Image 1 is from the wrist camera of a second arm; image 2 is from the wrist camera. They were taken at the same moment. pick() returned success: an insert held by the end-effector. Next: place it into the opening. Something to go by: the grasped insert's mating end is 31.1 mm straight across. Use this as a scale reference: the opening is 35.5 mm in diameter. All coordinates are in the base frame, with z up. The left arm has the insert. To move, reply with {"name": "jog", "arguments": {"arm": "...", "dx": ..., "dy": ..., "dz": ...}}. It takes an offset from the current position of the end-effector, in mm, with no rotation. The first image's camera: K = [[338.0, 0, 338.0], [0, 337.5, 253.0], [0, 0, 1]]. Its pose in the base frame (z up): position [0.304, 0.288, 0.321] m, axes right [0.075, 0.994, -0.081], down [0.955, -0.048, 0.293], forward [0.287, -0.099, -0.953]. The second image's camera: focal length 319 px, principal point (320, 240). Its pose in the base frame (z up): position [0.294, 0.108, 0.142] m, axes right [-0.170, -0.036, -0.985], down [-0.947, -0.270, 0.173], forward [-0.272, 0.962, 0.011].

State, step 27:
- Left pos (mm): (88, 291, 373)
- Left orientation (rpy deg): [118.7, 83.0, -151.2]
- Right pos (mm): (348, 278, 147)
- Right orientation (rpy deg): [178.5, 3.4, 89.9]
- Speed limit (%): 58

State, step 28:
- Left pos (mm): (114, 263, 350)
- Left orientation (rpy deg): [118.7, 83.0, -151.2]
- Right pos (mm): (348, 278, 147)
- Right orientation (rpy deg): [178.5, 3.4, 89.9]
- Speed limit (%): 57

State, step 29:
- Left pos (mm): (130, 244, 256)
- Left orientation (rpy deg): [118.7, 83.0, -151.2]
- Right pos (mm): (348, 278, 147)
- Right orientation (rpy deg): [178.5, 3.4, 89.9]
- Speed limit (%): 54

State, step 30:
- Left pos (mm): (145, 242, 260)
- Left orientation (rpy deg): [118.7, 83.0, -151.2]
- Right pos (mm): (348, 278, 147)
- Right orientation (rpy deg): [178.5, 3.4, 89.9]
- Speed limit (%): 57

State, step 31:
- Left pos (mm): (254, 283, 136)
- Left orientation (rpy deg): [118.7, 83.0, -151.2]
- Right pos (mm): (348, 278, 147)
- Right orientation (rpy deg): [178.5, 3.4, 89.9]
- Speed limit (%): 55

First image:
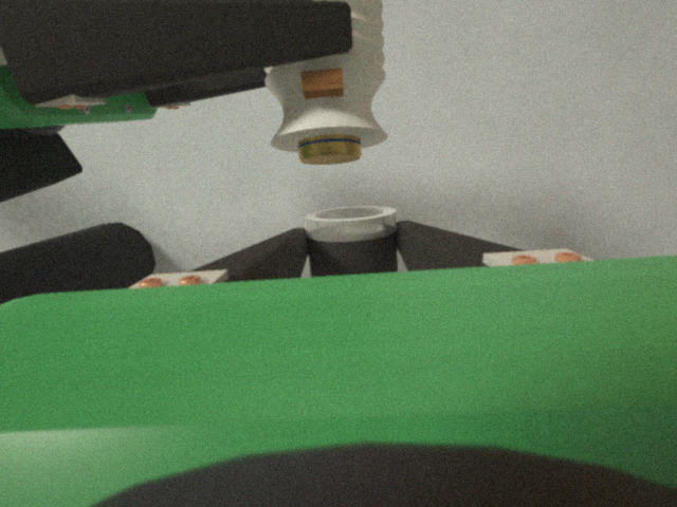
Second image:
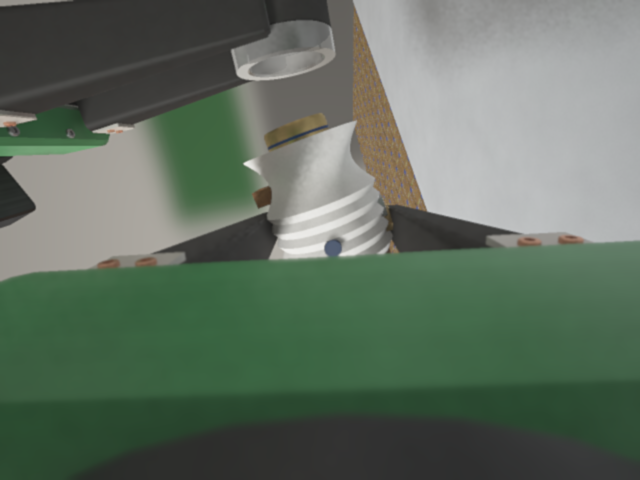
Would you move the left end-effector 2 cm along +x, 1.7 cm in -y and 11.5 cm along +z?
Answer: {"name": "jog", "arguments": {"arm": "left", "dx": 20, "dy": -17, "dz": 115}}
